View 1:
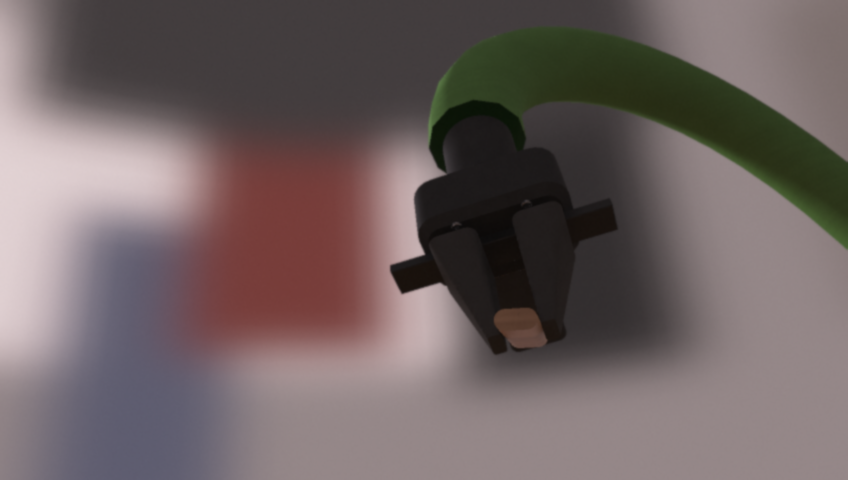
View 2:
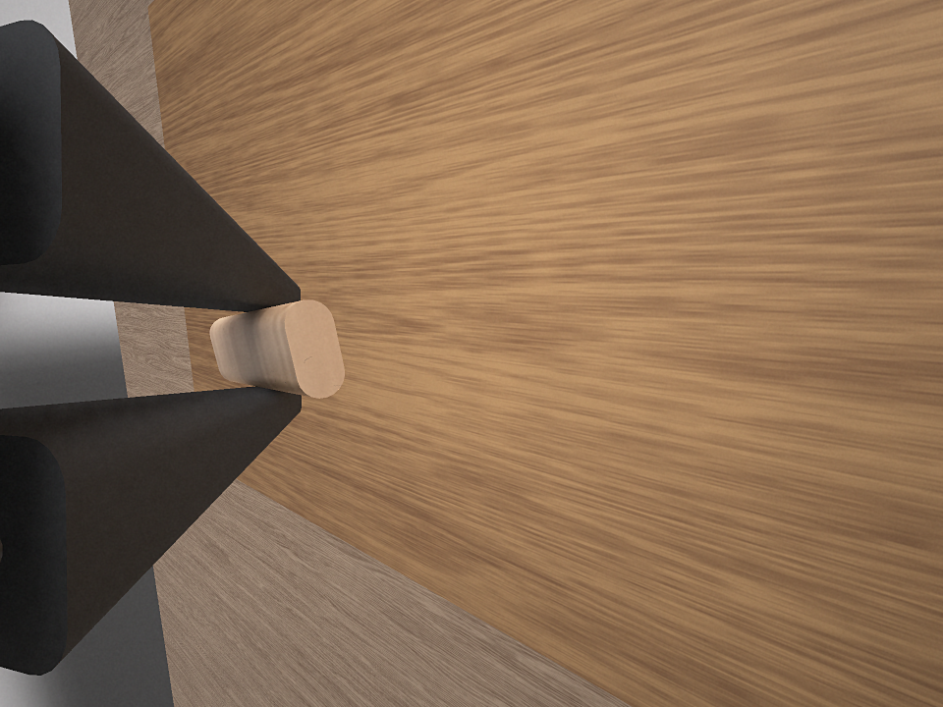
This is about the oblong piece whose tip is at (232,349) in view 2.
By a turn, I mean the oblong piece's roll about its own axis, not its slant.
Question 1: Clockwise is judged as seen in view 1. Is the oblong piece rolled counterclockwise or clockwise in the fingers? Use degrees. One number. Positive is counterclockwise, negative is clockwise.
-12.8
